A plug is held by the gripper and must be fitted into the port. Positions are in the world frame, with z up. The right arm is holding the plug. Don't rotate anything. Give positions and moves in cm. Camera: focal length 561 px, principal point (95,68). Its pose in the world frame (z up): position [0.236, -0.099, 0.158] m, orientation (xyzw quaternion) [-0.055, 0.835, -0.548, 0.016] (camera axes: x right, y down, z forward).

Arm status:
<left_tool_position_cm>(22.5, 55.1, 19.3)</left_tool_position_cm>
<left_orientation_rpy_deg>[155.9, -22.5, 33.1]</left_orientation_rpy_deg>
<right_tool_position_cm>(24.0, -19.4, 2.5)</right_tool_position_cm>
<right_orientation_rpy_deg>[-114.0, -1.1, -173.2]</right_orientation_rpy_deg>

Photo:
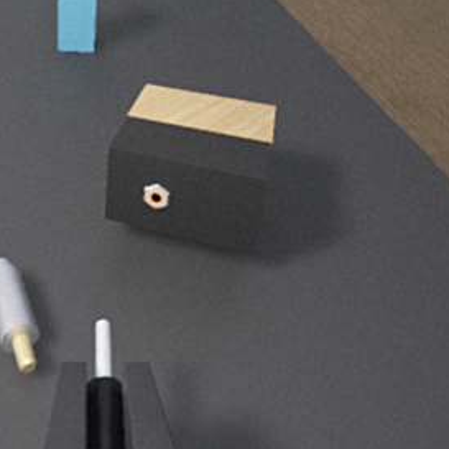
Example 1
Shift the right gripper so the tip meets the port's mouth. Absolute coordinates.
(22.6, -25.7, 2.3)
